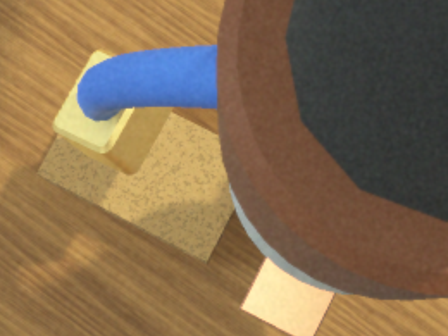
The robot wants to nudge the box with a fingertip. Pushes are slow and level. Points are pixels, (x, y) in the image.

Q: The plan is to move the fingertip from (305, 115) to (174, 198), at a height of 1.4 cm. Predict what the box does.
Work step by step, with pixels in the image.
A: In the image, it goes mostly left.
The center of mass is at (151, 170).
The push's line passes below the center of mass.
Pushing left, below the center of mass, turns it clockwise.
Answer: It slides, and turns clockwise by about 35° (seen from above).
